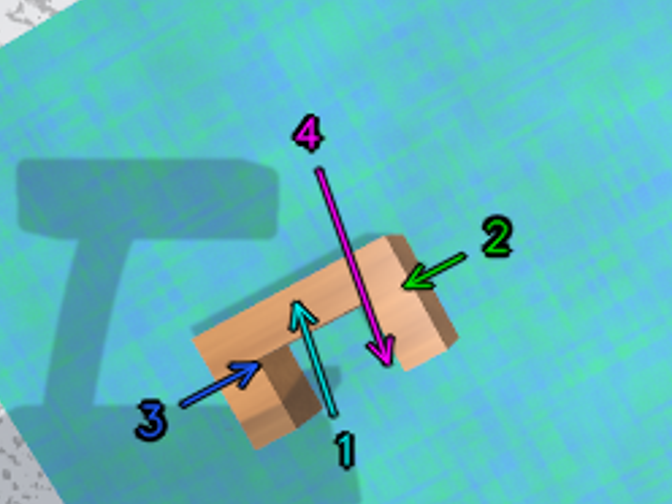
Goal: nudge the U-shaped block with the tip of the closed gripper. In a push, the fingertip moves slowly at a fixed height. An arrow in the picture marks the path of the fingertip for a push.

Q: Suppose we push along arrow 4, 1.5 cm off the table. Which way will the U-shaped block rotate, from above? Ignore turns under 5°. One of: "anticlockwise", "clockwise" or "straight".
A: clockwise
